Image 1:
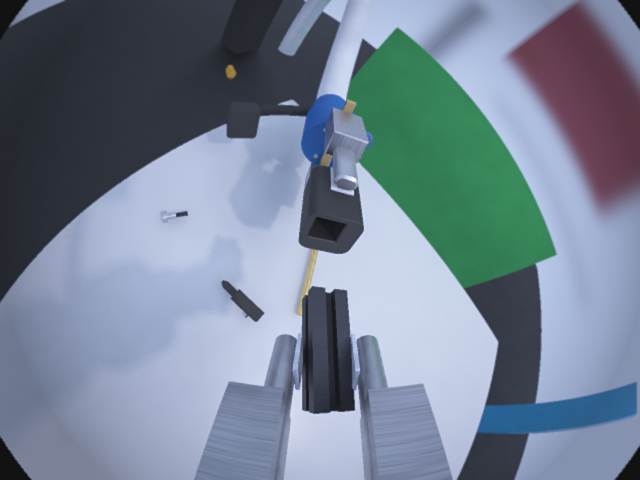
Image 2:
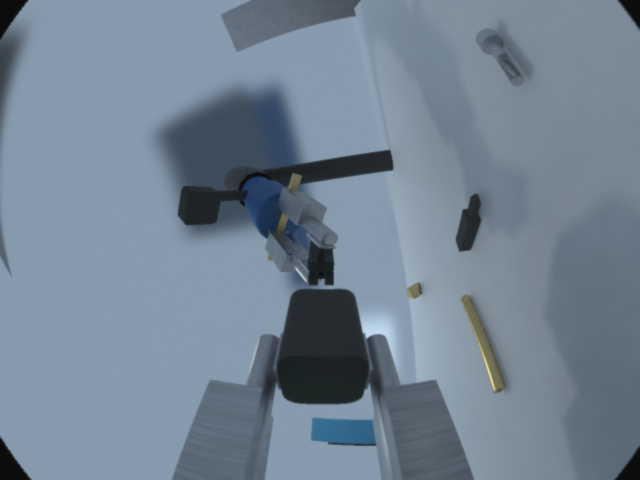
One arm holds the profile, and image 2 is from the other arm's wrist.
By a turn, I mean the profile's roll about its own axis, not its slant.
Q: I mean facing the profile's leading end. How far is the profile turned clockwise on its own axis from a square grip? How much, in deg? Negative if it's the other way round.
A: -20.3

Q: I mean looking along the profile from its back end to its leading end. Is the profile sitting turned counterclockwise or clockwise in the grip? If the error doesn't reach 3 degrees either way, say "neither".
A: clockwise

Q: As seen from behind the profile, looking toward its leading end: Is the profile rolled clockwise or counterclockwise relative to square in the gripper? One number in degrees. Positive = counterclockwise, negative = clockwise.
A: -20.3
